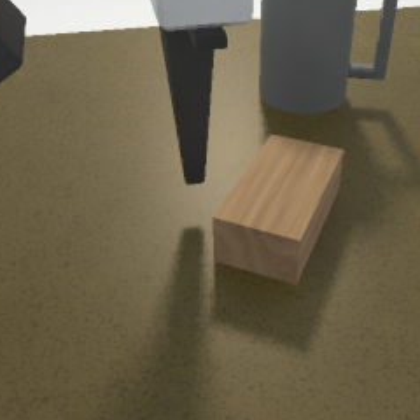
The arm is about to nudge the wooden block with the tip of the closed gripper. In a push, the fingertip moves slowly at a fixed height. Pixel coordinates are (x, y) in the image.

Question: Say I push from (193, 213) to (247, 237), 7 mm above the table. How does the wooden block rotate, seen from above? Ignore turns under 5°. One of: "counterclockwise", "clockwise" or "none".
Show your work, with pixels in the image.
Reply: In the image, it goes mostly right.
The center of mass is at (282, 202). Projected to the push's height, it's at (282, 213).
The push's line passes below the center of mass.
Pushing right, below the center of mass, turns it counterclockwise.
Answer: counterclockwise
